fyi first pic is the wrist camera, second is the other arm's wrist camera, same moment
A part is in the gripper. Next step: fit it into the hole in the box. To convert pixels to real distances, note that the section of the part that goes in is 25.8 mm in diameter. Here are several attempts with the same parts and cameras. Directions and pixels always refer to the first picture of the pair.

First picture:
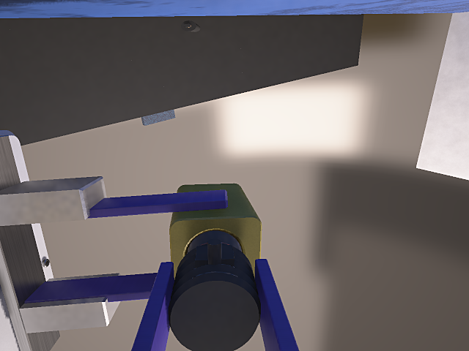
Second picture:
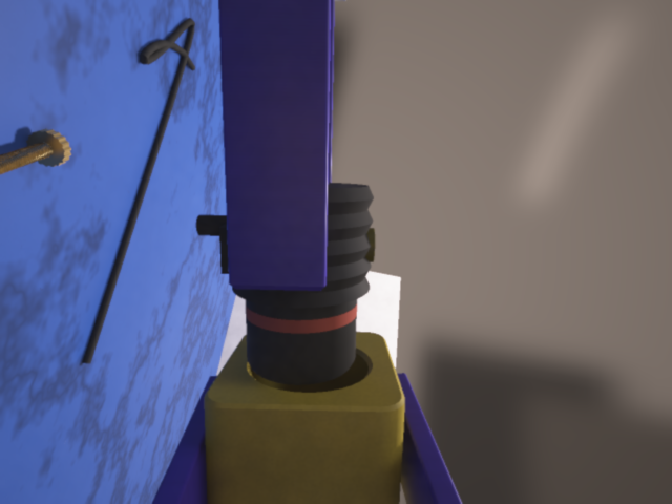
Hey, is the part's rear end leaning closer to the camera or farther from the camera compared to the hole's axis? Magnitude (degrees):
0°
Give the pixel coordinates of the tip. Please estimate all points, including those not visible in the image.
(214, 254)
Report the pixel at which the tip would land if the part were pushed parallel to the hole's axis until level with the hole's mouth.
(214, 253)
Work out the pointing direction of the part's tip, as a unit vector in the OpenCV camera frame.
[-0.08, -0.24, 0.97]
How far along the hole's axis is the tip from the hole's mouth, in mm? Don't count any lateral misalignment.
1.0 mm

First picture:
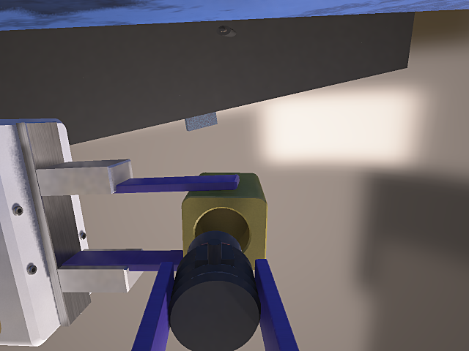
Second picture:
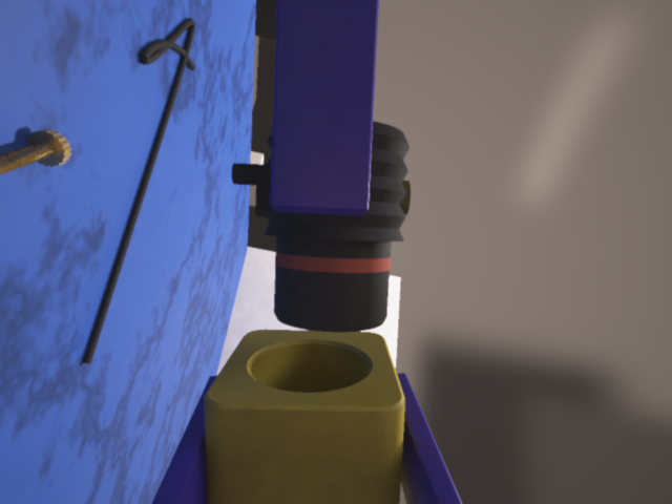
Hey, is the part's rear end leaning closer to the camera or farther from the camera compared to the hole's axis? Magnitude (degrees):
farther, 1°
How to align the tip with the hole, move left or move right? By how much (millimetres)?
right, 2.3 mm
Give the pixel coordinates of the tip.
(214, 254)
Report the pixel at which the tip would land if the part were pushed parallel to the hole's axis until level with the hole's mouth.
(216, 243)
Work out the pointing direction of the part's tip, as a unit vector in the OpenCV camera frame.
[-0.08, -0.24, 0.97]
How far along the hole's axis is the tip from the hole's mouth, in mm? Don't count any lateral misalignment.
12.0 mm

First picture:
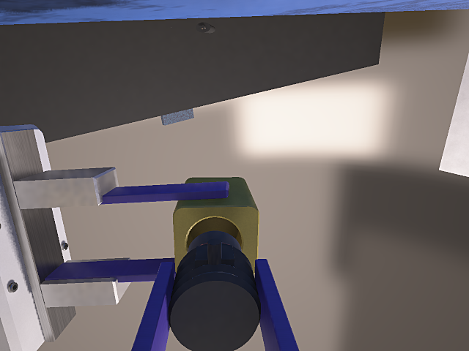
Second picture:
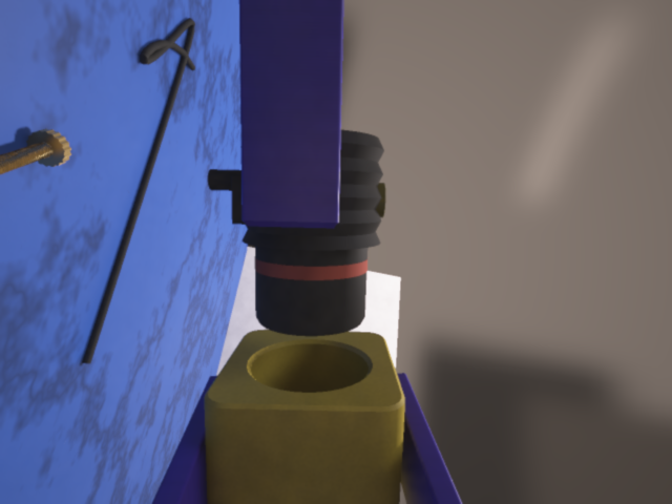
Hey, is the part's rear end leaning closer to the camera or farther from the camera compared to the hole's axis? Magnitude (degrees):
0°
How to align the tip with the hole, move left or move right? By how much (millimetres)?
0.0 mm
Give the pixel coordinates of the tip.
(214, 254)
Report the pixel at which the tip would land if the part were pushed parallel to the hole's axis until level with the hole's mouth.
(214, 243)
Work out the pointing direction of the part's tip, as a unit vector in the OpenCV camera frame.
[-0.08, -0.24, 0.97]
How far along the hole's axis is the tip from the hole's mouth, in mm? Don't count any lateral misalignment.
11.0 mm

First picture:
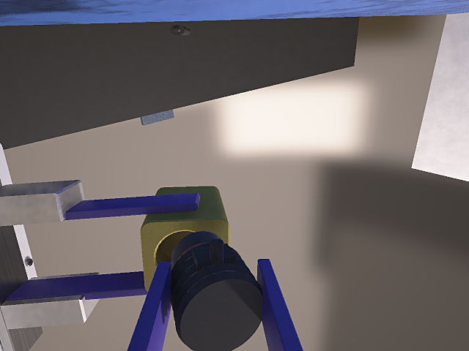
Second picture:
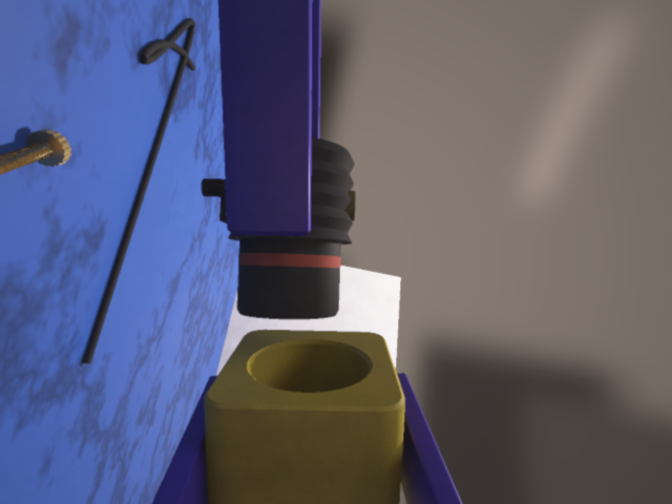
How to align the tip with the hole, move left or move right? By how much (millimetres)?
left, 6.8 mm
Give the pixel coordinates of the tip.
(198, 255)
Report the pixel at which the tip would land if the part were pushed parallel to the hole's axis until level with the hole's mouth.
(198, 245)
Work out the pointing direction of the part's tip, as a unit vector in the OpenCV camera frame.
[-0.33, -0.24, 0.91]
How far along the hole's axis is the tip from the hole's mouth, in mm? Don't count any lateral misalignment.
9.7 mm

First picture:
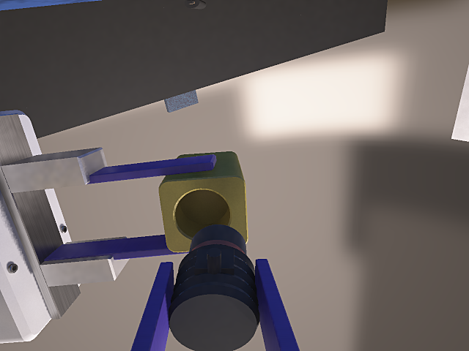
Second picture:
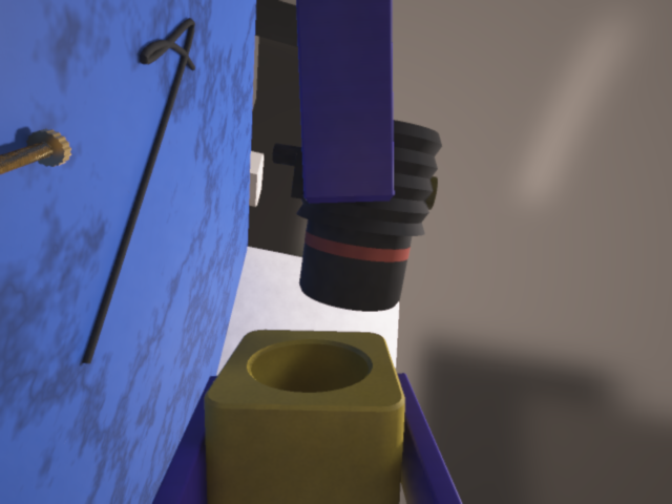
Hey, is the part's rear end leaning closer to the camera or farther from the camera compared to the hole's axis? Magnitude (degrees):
farther, 8°
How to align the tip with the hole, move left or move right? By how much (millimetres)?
left, 8.5 mm
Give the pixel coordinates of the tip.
(218, 246)
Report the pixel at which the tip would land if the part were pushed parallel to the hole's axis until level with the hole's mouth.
(218, 230)
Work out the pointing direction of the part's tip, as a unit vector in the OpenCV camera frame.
[-0.01, -0.42, 0.91]
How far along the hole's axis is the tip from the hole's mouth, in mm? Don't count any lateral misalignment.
15.2 mm
